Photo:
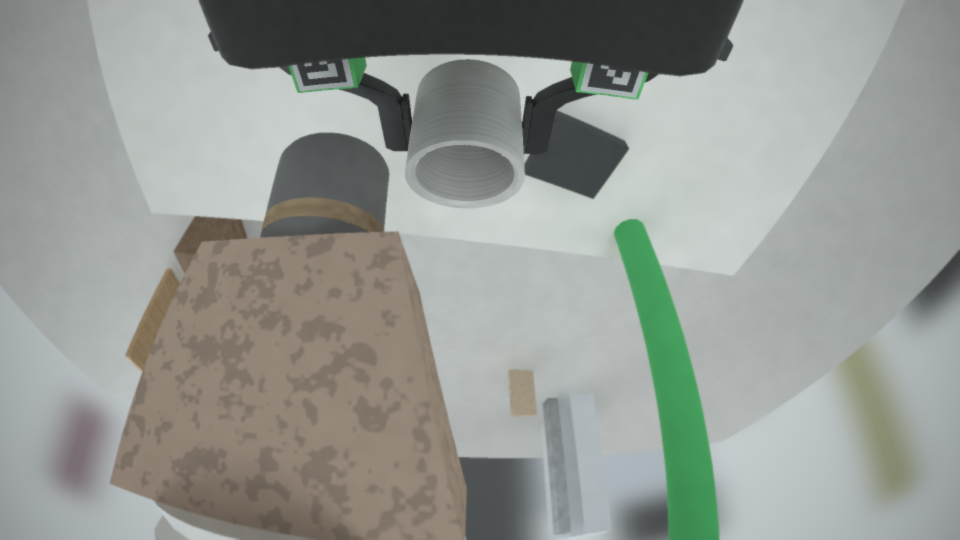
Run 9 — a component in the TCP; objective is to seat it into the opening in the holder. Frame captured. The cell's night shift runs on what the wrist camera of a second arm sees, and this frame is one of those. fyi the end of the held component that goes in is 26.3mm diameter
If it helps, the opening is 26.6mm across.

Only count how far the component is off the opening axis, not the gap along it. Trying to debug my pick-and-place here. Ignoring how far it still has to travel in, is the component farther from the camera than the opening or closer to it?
Closer
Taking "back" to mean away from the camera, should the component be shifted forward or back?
back
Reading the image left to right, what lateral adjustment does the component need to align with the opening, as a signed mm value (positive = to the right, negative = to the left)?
+33 mm
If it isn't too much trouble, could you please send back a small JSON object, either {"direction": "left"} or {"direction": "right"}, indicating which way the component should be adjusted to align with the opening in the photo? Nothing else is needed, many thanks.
{"direction": "right"}
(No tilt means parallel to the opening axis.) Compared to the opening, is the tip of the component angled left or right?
Left.
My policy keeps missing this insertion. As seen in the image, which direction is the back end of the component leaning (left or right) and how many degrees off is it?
Right, 3 degrees
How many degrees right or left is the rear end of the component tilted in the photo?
3° right.
